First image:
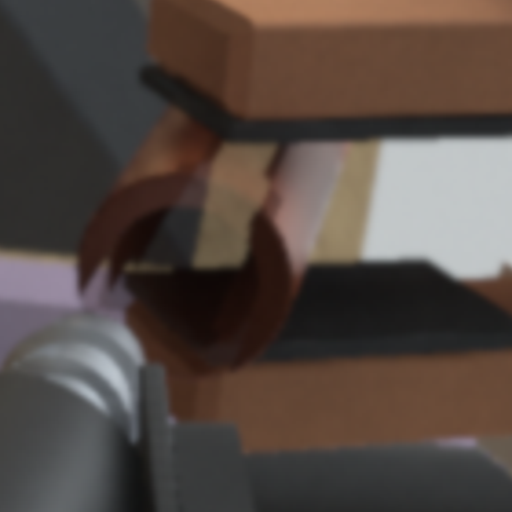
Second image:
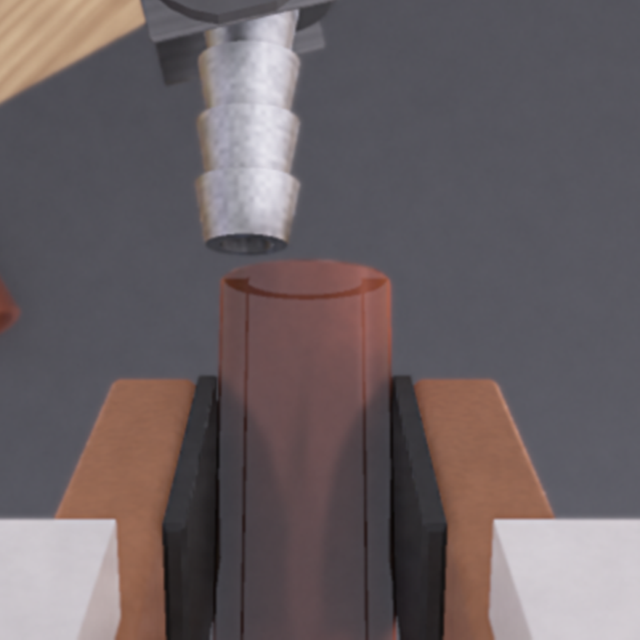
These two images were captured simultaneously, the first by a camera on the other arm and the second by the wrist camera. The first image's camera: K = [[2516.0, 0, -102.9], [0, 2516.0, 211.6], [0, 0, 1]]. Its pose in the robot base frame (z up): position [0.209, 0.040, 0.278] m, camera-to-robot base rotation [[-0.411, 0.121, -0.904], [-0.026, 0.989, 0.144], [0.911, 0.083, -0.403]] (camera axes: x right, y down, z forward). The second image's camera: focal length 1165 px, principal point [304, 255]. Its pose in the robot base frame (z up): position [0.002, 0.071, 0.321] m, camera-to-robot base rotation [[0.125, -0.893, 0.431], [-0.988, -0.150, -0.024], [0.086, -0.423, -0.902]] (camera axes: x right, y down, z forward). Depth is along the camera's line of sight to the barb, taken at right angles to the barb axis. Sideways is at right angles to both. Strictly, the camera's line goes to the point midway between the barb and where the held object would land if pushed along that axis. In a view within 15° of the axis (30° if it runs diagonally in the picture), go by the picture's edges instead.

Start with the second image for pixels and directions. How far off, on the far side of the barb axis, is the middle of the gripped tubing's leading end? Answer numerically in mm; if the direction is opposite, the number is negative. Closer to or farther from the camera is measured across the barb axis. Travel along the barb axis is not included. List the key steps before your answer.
The second image: leading end at [305, 280], barb at [246, 245]
The first image: leading end at [182, 279], barb at [87, 367]
Let g be the gap along the axis, d the offset away from the second image's camera, and s the offset to the right in the second image
s ≈ 5.4 mm
In the second image it looks 3.1 mm out along the axis: 0.96 g + 0.27 d - 0.01 s = 3.1
In the first image it looks 2.8 mm across the axis (right is positive): -0.92 d - 0.4 s = 2.8
Solving: g = 4.8 mm, d = -5.4 mm
Final answer: -5.4
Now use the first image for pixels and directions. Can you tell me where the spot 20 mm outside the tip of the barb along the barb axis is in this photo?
[134, 280]
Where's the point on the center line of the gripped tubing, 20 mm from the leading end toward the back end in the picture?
[222, 202]
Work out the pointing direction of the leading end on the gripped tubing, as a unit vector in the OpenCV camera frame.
[-0.25, 0.27, -0.93]
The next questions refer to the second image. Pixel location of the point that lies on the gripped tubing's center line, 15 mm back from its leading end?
[304, 450]
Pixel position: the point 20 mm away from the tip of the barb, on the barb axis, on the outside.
[243, 458]
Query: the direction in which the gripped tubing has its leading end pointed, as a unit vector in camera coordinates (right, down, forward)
[0.00, -0.96, 0.27]
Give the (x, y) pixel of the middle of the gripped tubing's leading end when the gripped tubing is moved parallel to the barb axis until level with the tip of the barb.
[305, 229]
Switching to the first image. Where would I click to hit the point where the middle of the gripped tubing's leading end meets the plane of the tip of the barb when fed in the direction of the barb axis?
[172, 300]
